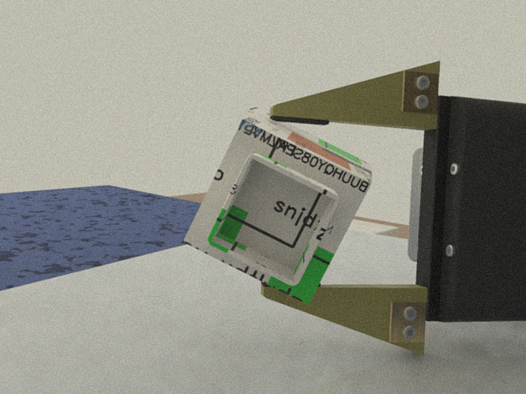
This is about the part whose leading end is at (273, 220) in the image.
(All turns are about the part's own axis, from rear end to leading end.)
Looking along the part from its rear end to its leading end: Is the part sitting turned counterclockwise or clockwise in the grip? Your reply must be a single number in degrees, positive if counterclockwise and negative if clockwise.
24

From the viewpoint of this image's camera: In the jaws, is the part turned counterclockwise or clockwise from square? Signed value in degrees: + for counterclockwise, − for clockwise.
-24

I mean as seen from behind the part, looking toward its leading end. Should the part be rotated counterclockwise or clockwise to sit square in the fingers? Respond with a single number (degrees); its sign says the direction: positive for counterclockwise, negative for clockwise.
-24

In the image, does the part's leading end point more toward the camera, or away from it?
Toward
